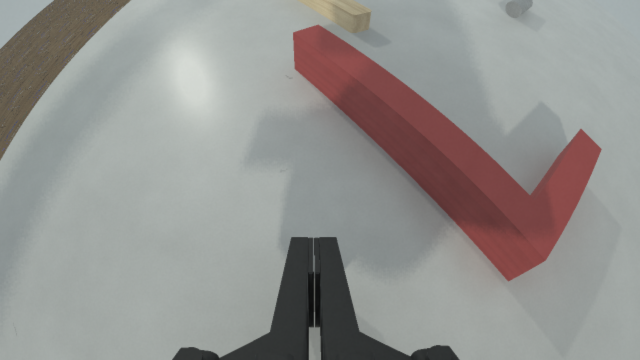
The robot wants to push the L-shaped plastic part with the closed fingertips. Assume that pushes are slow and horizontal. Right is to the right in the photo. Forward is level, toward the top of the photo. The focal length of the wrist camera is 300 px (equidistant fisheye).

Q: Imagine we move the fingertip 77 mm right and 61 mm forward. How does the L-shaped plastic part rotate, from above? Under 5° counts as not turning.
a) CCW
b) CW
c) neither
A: c
